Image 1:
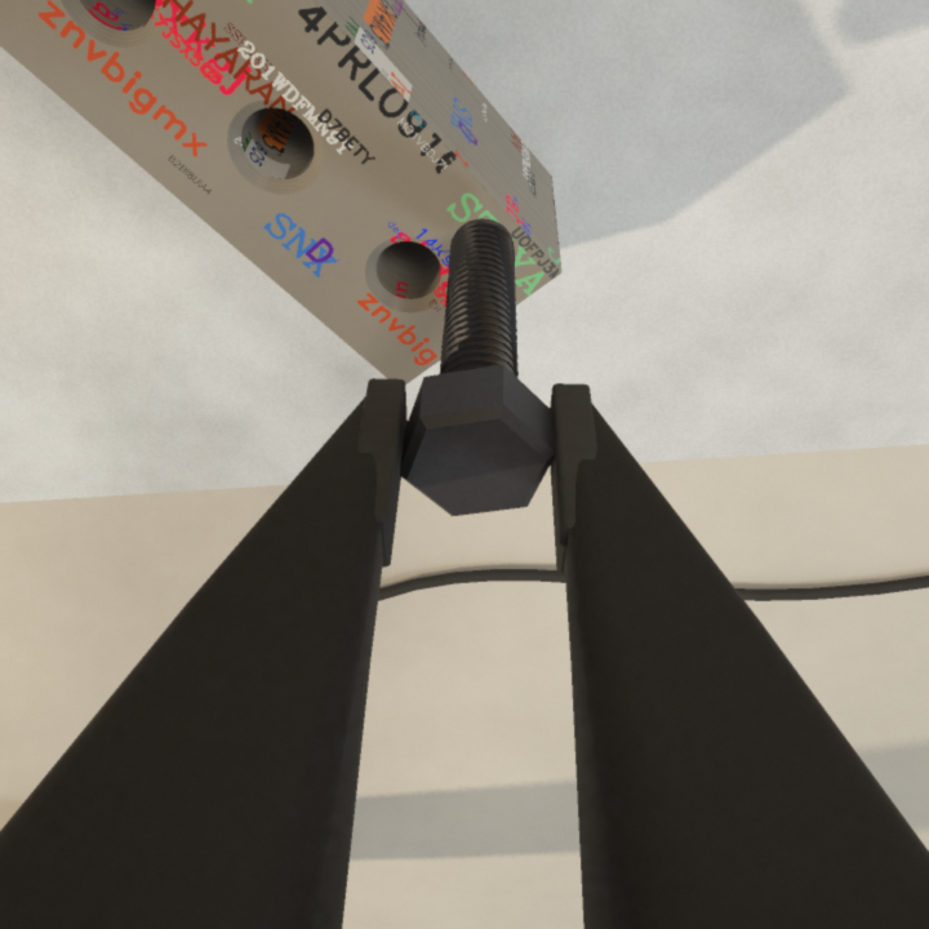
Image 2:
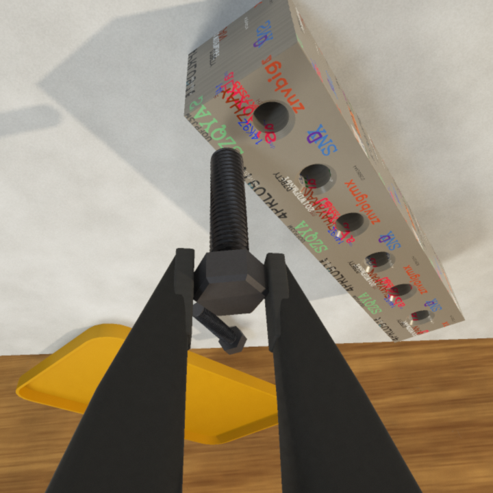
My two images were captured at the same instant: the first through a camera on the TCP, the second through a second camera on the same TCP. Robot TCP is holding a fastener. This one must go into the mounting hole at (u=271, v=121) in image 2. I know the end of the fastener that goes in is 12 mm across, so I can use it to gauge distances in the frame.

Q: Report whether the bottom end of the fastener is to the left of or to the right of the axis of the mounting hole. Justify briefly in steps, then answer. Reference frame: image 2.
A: Tip at (226, 159), mounting hole at (271, 121)
Gap along the axis ≈ 8.9 mm
Pushed straight in, it lands at (226, 144)
Its miss has a component of 46.6 px left
Scale that way ≈ 2.75 px/mm
Offset = 46.6 / 2.75 = 16.9 mm
So: Left
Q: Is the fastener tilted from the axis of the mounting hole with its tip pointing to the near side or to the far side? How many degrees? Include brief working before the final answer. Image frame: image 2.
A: If it were straight, the fastener would be seen about 39° from end-on
It's seen about 39° from end-on
Its rear end leans 39 - 39 = 0°
So: 0°
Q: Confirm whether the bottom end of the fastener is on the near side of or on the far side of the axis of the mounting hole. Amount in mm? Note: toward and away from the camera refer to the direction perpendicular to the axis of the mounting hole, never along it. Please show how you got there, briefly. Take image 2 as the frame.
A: Image 2: tip at (226, 159), mounting hole at (271, 121)
Image 1: tip at (482, 247), mounting hole at (408, 276)
Let g be the gap along the axis, d the offset away from image 2's camera, and s the offset to the right in image 2
s ≈ -16.9 mm
In image 2 it looks 10.7 mm out along the axis: 0.57 g + 0.82 d + 0.07 s = 10.7
In image 1 it looks -7.4 mm out along the axis: 0.52 g - 0.8 d + 0.32 s = -7.4
Solving: g = 8.9 mm, d = 8.3 mm
So: 8.3 mm to the far side
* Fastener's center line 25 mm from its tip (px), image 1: (480, 323)
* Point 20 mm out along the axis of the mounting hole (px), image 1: (399, 332)
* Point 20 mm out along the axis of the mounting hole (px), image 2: (276, 157)
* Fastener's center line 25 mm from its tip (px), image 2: (228, 209)
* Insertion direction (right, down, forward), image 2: [-0.05, -0.76, 0.64]
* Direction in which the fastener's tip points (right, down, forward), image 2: [-0.05, -0.76, 0.64]
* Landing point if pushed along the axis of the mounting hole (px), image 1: (483, 223)
